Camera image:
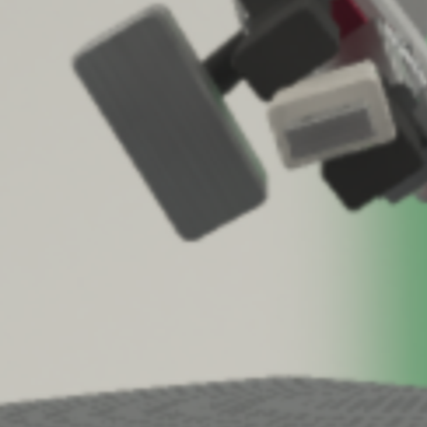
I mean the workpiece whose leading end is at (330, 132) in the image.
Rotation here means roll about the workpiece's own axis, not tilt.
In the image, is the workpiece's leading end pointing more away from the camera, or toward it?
toward
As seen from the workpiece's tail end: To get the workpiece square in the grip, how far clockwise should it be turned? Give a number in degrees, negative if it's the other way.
19
